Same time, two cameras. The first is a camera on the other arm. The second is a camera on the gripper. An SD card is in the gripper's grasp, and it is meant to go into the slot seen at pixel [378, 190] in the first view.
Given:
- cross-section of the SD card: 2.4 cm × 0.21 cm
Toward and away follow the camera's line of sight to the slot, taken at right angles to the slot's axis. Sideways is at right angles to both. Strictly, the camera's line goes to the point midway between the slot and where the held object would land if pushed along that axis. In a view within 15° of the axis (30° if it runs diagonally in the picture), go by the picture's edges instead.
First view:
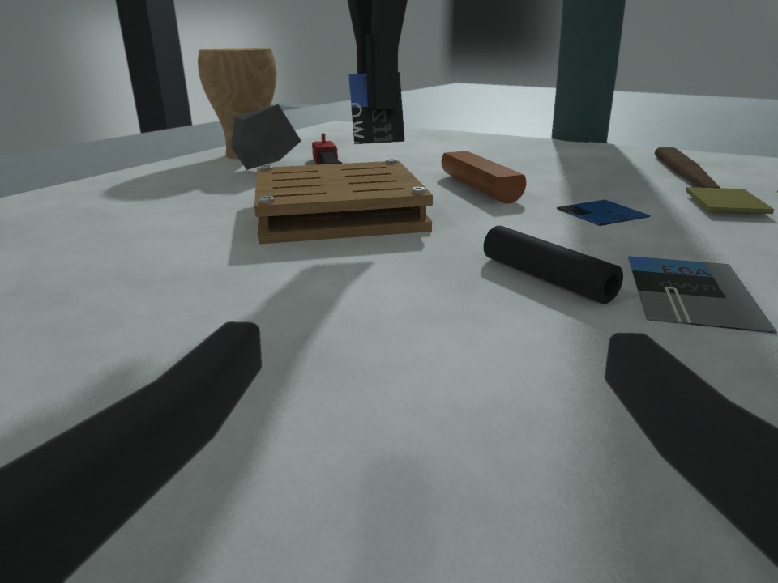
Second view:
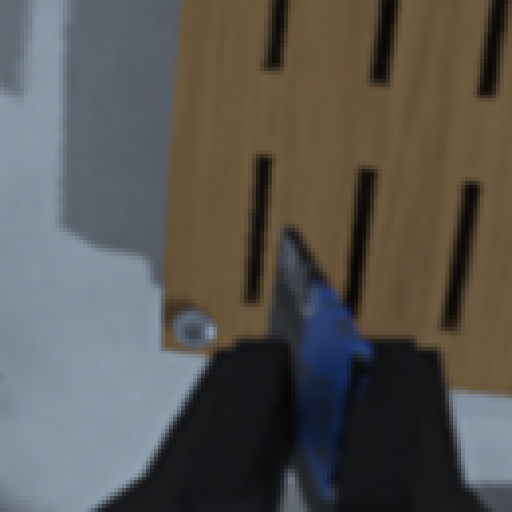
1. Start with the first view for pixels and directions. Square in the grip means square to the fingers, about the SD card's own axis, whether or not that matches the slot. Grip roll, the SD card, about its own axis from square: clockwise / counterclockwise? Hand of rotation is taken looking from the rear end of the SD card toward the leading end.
Clockwise
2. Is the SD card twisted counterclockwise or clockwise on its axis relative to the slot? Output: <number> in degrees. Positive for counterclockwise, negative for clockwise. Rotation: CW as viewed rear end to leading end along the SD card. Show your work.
Across its leading end, its midline runs from (354, 144) to (404, 141)
Matched to the slot, that would run from (354, 143) to (404, 141)
So it's rolled about 2° clockwise
Answer: -2
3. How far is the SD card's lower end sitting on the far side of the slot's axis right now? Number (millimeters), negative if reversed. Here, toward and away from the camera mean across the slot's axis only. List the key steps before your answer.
The first view: leading end at (379, 142), slot at (378, 190)
The second view: leading end at (276, 310), slot at (256, 232)
Let g be the gap along the axis, d the offset away from the first view's camera, and s the offset to the right in the first view
s ≈ 0.9 mm
In the first view it looks 22.1 mm out along the axis: 0.97 g + 0.26 d = 22.1
In the second view it looks 6.6 mm across the axis (right is positive): 0.99 d + 0.15 s = 6.6
Solving: g = 21.0 mm, d = 6.5 mm
Answer: +6.5
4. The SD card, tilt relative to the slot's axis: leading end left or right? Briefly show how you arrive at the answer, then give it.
Leading end at (379, 142)
10 mm back along its center line: (377, 121)
If it were straight, that would be at (379, 120)
The difference has a component of 1.3 px left
At about 2.13 px/mm, that's 1.3 / 2.13 = 0.6 mm
Its rear end leans asin(0.6 / 10) = 3° that way, so its leading end points right
Answer: Right
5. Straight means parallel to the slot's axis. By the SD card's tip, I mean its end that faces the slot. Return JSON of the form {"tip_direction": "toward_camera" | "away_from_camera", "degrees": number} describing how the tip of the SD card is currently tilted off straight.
{"tip_direction": "toward_camera", "degrees": 20}
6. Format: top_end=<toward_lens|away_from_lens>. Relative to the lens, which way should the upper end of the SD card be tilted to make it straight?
top_end=toward_lens
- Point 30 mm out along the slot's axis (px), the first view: (377, 125)
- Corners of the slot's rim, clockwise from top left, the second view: (253, 152), (273, 155), (260, 306), (241, 303)
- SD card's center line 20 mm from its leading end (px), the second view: (313, 389)
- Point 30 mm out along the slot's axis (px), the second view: (216, 319)
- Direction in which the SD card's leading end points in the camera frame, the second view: [-0.32, -0.28, 0.91]
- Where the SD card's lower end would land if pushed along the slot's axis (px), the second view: (296, 249)
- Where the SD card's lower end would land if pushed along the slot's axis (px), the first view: (380, 186)
